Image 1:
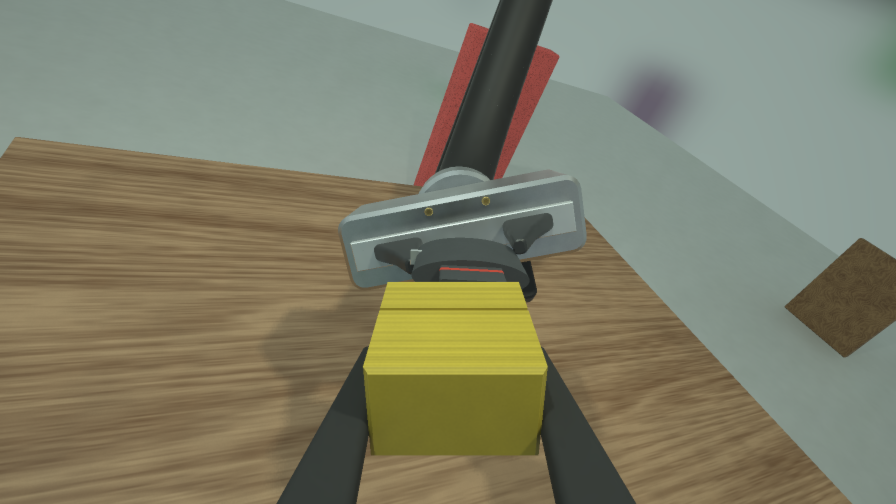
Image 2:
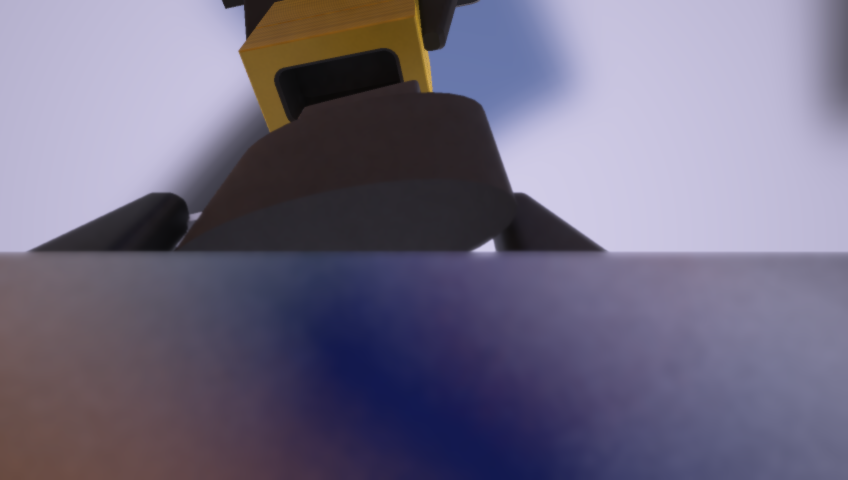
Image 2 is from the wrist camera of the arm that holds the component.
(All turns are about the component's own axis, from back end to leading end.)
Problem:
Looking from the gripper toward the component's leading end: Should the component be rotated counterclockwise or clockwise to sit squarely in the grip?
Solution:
clockwise
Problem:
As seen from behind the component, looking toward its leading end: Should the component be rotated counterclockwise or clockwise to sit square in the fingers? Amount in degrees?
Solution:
clockwise, 14 degrees
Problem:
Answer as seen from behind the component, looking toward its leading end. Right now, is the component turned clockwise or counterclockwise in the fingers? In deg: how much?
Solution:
counterclockwise, 14 degrees
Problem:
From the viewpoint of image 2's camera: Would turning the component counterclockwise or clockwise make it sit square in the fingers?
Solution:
clockwise
